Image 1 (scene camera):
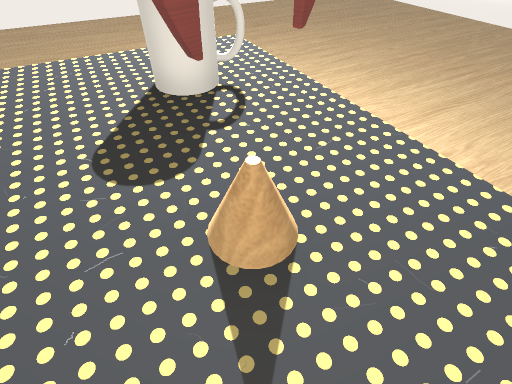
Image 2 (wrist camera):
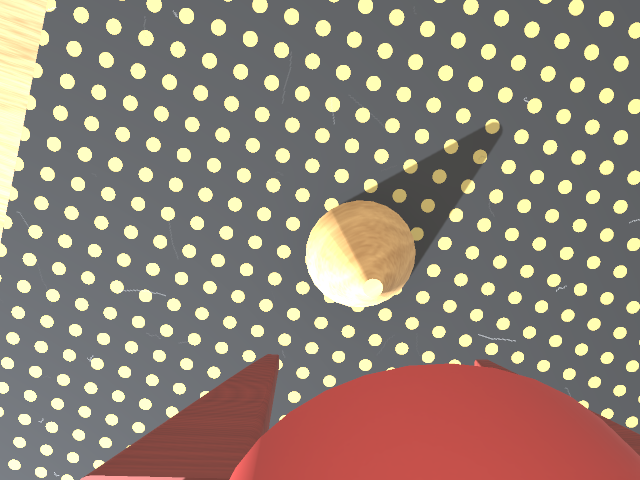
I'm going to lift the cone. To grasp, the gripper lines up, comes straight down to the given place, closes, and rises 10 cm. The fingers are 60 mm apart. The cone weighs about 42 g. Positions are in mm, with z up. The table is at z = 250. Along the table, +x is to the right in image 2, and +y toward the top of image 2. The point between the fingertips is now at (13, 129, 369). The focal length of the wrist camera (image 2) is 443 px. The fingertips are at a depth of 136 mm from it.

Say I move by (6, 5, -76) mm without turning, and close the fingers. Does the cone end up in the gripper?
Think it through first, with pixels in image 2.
Open fingertips: (305, 275) and (432, 278)
Their height above the table: 43 mm
Way in: clear.
The fingers overlap it by 16 mm from their tips.
Width at the pads: 22 mm
Once gripped, the pads press on it about 25° from head-on.
Weight: about 42 g
Center of mass: (363, 263), 0 mm horizontally from the middle of where it's gripped
The pads can hold that.
Answer: Yes.

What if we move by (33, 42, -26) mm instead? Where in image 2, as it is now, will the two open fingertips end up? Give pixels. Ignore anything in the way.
(378, 214) and (551, 218)

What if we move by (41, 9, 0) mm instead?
(413, 334) and (610, 339)

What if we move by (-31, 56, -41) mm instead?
(202, 170) and (364, 175)
